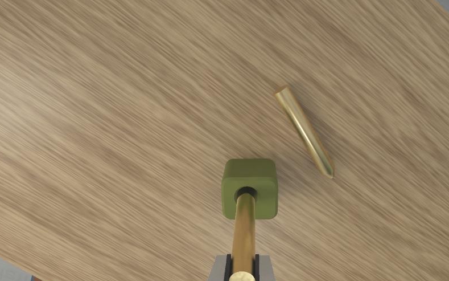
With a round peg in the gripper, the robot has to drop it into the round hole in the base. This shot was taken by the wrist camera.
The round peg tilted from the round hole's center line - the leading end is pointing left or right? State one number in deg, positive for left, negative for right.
0
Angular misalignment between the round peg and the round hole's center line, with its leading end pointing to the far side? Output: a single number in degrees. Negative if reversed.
0
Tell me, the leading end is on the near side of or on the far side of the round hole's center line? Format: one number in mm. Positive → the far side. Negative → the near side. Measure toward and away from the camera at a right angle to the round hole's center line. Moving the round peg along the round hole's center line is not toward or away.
-1.5
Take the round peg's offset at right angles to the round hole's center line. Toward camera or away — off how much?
1.5 mm toward the camera.
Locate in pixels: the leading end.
(246, 196)
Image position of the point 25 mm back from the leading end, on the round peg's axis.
(245, 218)
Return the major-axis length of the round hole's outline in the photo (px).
22
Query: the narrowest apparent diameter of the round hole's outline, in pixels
19
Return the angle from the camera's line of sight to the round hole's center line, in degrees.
30
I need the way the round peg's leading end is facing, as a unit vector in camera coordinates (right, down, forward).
[0.02, -0.36, 0.93]
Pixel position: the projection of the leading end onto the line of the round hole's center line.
(247, 198)
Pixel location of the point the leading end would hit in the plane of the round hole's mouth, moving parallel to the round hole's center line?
(246, 195)
